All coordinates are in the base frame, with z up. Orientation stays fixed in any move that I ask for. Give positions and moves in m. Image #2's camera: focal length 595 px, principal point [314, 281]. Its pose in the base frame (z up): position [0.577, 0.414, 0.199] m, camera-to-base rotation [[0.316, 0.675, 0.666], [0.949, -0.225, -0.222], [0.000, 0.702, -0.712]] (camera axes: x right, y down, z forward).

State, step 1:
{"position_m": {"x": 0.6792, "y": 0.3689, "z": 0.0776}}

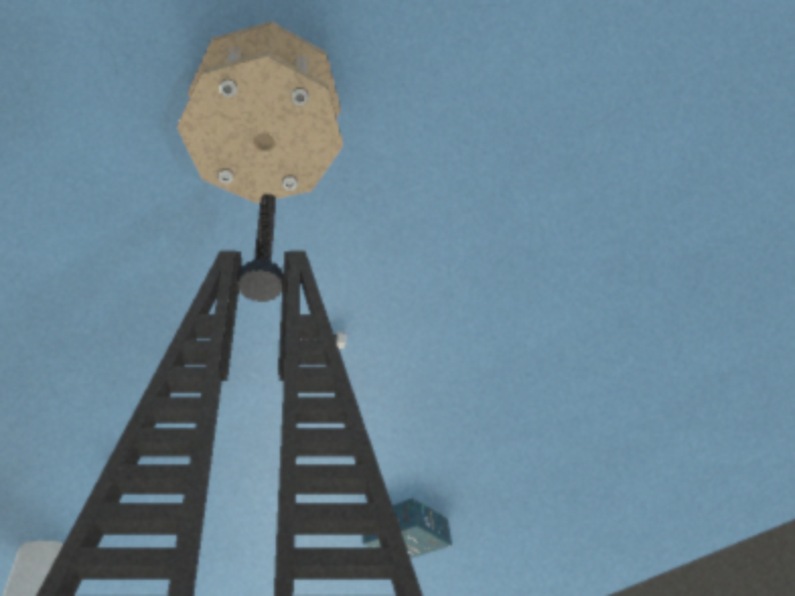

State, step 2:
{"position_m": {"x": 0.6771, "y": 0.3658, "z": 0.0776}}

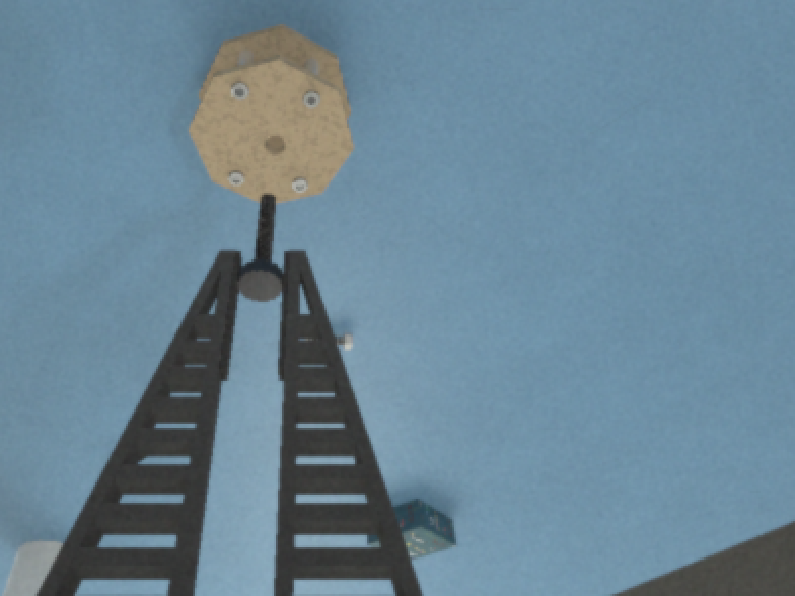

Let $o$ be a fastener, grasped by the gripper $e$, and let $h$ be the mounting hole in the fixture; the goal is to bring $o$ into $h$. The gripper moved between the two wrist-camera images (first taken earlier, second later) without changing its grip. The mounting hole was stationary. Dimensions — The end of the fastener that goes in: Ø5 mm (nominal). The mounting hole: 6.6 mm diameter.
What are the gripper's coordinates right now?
{"x": 0.6771, "y": 0.3658, "z": 0.0776}

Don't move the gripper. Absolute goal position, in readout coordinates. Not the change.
{"x": 0.6771, "y": 0.3658, "z": 0.0776}

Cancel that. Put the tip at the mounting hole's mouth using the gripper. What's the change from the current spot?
{"x": -0.0026, "y": 0.0019, "z": -0.0257}
